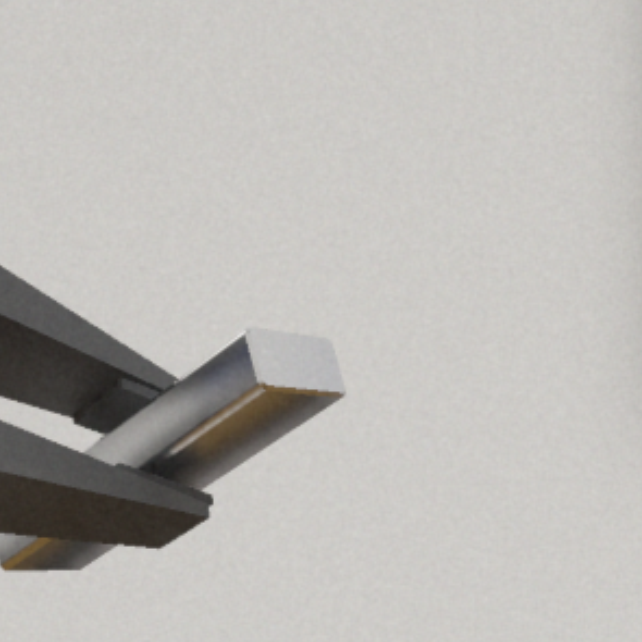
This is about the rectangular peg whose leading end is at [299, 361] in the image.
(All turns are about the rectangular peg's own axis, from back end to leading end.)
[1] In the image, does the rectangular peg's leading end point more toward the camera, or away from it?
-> Toward
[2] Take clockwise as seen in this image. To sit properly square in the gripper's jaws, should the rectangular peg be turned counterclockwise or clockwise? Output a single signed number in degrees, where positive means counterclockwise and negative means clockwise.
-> -16
